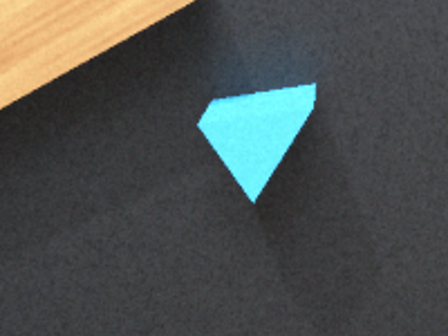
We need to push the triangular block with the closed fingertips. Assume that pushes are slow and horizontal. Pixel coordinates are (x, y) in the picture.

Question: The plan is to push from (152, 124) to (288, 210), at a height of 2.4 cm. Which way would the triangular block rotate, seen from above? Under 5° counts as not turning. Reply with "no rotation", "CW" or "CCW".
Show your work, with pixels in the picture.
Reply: In the picture, it goes mostly right.
The center of mass is at (258, 132). Projected to the push's height, it's at (257, 136).
The push's line passes below the center of mass.
Pushing right, below the center of mass, turns it counterclockwise.
Answer: CCW
